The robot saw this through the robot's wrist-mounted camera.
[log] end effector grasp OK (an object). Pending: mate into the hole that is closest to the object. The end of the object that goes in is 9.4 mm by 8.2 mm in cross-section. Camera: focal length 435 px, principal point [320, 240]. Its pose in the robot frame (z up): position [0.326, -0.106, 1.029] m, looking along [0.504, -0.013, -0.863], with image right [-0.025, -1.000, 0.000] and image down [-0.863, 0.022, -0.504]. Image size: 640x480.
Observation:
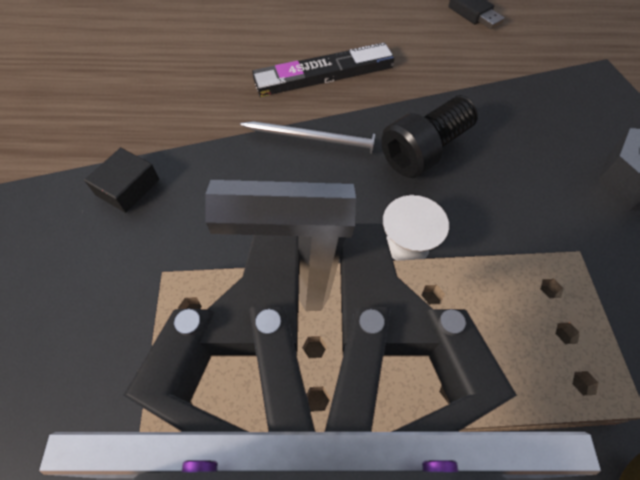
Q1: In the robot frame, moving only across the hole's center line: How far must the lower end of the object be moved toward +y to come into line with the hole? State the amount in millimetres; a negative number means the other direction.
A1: +0.1
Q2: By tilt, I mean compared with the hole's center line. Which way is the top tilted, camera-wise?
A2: Toward the camera.
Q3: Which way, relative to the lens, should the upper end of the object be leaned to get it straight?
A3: Away from the lens
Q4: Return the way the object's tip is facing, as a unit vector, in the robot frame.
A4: [0.13, 0.05, -0.99]
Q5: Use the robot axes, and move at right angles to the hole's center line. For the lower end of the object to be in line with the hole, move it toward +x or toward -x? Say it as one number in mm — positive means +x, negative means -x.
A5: -0.2
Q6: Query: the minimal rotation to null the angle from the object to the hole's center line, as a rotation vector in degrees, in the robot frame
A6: [-3, 7, 0]
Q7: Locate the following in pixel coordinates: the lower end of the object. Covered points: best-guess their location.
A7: [313, 298]
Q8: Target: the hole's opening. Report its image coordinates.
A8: [314, 347]
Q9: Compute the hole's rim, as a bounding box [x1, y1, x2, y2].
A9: [302, 335, 326, 358]
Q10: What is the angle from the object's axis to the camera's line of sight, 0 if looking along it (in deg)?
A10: 16°
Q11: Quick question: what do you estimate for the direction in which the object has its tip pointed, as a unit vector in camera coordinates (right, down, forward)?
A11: [-0.05, 0.39, 0.92]
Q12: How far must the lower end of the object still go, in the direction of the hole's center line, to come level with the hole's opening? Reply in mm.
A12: 49.4 mm
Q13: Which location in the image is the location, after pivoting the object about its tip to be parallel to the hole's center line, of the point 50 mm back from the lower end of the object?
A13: [310, 200]
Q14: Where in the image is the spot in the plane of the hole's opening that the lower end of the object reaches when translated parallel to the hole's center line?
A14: [315, 346]
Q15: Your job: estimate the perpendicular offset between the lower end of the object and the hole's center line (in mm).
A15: 0.3 mm
